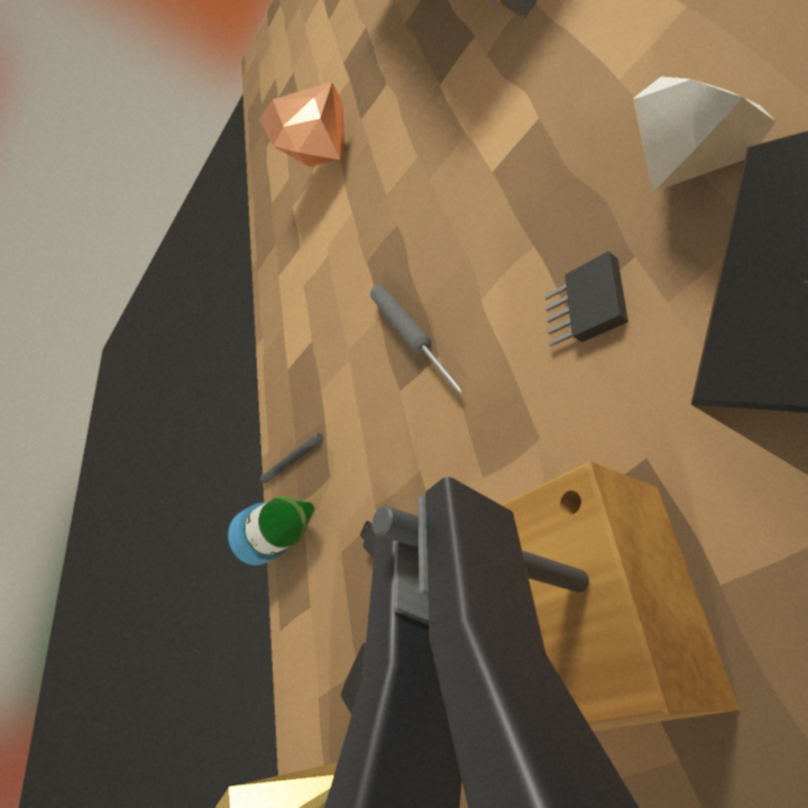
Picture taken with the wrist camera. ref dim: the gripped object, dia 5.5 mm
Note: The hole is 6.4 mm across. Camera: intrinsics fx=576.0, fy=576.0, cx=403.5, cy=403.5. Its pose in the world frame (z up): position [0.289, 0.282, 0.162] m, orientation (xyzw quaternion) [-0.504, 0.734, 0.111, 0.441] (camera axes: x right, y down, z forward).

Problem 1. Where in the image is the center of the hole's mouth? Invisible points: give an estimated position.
(570, 502)

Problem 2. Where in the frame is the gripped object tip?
(580, 581)

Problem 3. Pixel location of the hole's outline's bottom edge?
(568, 514)

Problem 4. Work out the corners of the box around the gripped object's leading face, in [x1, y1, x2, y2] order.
[571, 571, 588, 590]

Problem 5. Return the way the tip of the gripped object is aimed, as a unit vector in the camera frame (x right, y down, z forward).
[0.73, 0.35, 0.58]

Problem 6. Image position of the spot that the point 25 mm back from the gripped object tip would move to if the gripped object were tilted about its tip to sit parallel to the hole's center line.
(513, 569)

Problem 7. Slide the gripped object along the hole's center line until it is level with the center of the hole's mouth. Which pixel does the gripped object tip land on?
(580, 581)

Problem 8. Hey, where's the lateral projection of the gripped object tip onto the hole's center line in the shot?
(569, 502)

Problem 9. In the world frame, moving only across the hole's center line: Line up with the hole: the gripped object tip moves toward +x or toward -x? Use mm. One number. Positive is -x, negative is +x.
-19.3

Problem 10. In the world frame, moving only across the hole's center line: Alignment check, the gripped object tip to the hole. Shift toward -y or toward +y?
-y

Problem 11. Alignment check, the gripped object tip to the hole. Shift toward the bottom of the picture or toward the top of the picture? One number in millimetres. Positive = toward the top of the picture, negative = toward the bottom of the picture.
18.3

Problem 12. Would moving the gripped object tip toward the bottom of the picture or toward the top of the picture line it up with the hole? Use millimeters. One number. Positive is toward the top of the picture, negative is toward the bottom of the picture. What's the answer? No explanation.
18.3

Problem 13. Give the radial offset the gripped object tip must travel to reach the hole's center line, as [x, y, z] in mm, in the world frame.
[19.3, -3.1, 0.0]

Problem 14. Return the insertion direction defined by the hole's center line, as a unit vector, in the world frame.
[0.00, 0.00, -1.00]

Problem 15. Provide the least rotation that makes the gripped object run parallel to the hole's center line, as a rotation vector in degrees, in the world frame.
[-3, -3, 0]

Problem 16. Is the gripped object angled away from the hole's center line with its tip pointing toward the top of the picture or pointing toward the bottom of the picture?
Down

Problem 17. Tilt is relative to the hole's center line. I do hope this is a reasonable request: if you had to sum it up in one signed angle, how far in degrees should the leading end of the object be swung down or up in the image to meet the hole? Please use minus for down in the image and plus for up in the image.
+4.1°

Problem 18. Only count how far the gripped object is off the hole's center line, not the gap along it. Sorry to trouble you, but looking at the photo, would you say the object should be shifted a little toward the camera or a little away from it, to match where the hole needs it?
away

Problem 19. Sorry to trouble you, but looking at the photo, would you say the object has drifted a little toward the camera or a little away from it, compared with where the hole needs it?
toward
